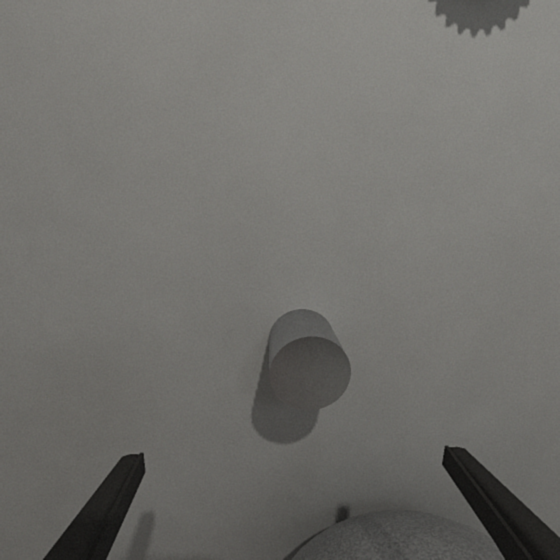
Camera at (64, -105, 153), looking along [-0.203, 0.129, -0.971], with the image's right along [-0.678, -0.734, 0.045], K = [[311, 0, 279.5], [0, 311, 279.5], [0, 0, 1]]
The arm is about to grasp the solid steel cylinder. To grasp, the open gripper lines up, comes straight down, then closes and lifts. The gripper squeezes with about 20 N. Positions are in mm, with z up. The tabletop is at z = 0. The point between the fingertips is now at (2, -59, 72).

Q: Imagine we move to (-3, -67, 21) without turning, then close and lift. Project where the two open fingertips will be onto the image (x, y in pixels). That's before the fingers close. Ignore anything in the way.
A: (206, 369) and (403, 367)

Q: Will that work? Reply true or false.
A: true
